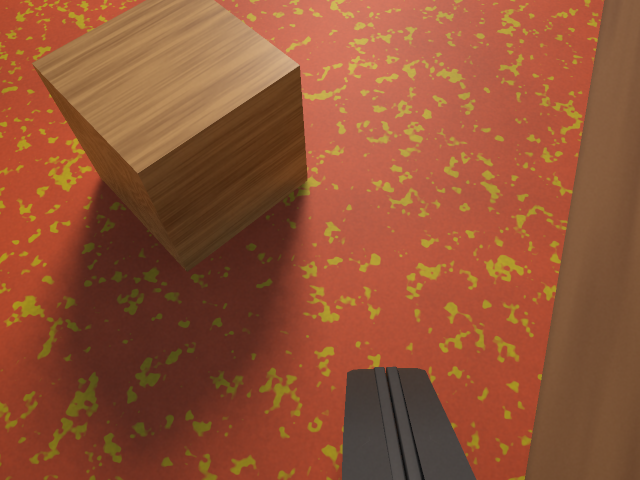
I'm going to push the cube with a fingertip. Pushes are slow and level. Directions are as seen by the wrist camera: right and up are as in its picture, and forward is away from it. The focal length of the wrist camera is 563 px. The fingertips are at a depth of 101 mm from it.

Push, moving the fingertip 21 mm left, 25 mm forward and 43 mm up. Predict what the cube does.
It slides, and turns counterclockwise by about 15° (seen from above).

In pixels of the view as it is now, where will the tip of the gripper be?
(279, 161)

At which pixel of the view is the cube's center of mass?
(186, 128)

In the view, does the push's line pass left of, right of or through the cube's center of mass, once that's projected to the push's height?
Right of it
